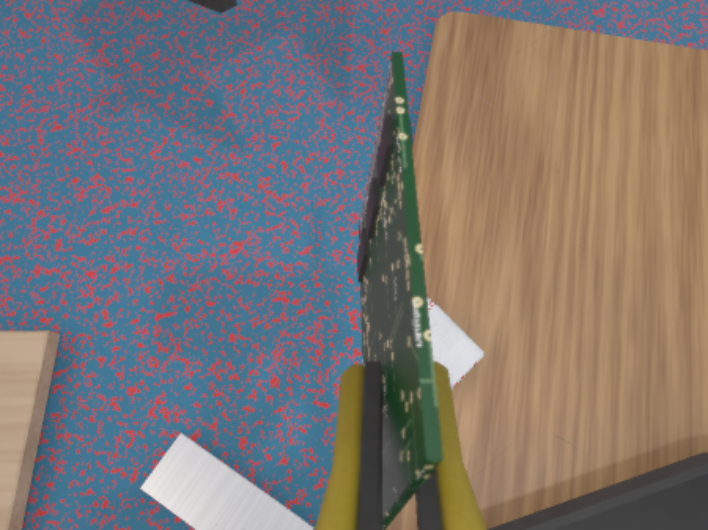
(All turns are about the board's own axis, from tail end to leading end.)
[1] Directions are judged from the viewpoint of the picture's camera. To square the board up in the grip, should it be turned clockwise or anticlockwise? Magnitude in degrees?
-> Anticlockwise, 10°
